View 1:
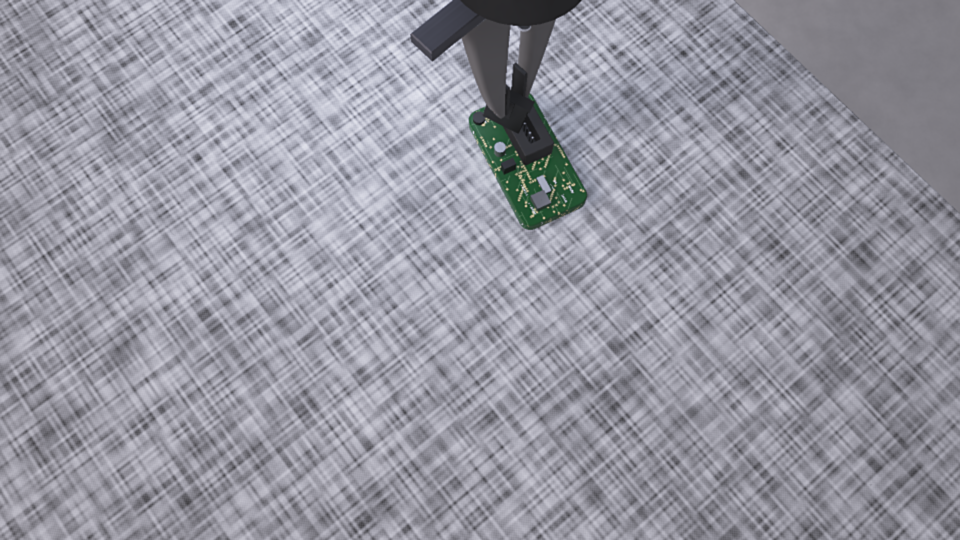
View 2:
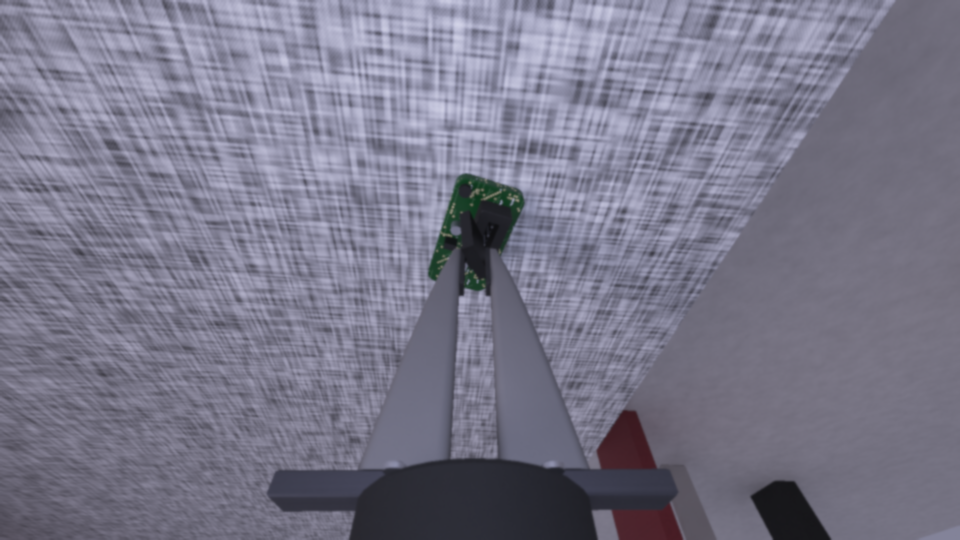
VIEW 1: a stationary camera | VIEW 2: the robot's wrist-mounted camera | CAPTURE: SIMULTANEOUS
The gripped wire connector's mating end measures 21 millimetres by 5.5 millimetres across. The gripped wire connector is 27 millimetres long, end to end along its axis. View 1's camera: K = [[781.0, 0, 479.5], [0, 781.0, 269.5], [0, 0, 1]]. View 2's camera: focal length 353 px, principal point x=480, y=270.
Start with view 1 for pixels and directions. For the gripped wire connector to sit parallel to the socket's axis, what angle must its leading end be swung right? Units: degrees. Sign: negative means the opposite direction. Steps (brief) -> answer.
Leading end at x=502, y=120
20 mm back along its center line: x=509, y=102
If it were straight, that would be at x=503, y=101
The difference has a component of 5.8 px right
At about 2.02 px/mm, that's 5.8 / 2.02 = 2.9 mm
Its rear end leans asin(2.9 / 20) = 8° that way, so its leading end points left
So: +8

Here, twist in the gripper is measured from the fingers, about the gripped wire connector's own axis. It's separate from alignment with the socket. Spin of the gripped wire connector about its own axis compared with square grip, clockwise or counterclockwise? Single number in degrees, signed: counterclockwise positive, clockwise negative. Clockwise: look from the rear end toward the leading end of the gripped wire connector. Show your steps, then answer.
Across its leading end, its midline runs from x=484, y=111 to x=520, y=130
Square in the fingers, that would run from x=488, y=106 to x=516, y=135
So it's rolled about 21° counterclockwise
So: +21

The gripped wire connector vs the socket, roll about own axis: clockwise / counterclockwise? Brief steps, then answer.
Across its leading end, its midline runs from x=484, y=111 to x=520, y=130
Matched to the socket, that would run from x=493, y=103 to x=511, y=138
So it's rolled about 39° counterclockwise
So: counterclockwise
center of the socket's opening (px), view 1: x=526, y=124
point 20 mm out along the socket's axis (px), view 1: x=528, y=105
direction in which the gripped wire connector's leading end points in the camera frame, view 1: [-0.14, 0.26, 0.95]
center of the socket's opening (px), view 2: x=487, y=239
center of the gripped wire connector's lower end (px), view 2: x=471, y=226
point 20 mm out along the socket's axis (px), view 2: x=488, y=263
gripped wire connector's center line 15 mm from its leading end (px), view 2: x=474, y=246
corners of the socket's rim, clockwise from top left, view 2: x=488, y=221, x=499, y=224, x=486, y=256, x=475, y=253
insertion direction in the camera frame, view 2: [-0.01, -0.64, 0.77]
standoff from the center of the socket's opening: 1.6 mm
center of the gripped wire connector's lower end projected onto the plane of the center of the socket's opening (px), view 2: x=471, y=224
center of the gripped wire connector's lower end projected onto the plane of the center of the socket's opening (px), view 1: x=502, y=122
